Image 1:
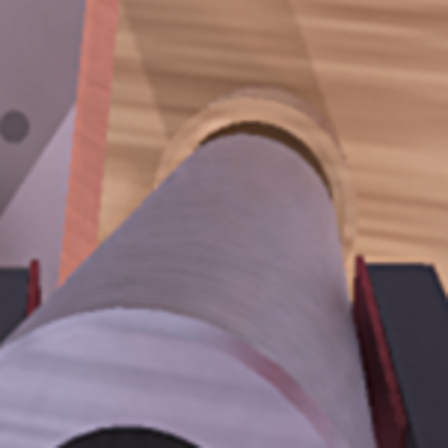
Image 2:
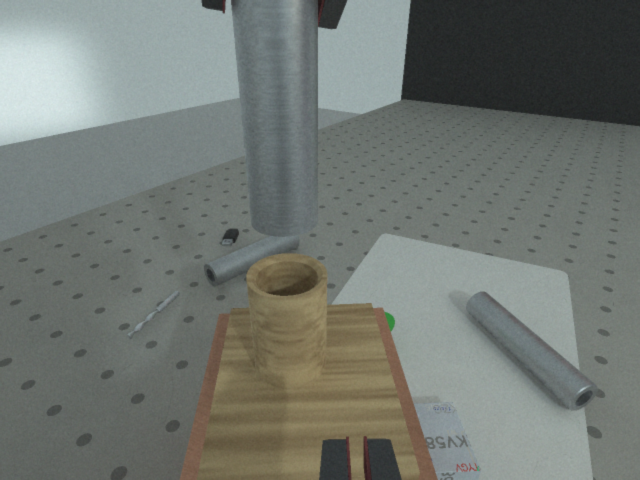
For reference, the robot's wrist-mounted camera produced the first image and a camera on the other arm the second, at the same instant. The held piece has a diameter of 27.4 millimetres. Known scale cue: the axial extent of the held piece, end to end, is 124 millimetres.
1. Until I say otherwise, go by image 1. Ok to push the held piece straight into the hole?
Yes. It's lined up and straight, so slide it straight in.
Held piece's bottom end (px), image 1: (247, 228)
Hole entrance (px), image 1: (254, 204)
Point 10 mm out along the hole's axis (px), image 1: (251, 212)
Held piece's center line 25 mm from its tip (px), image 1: (238, 257)
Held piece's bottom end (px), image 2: (284, 220)
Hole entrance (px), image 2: (287, 274)
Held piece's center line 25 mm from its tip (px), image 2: (282, 161)
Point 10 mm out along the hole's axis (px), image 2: (286, 254)
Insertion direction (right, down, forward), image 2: [0.00, 0.87, 0.49]
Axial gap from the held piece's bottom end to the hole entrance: 26 mm
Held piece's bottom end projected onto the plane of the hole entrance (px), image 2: (287, 274)
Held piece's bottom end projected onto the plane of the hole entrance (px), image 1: (254, 204)
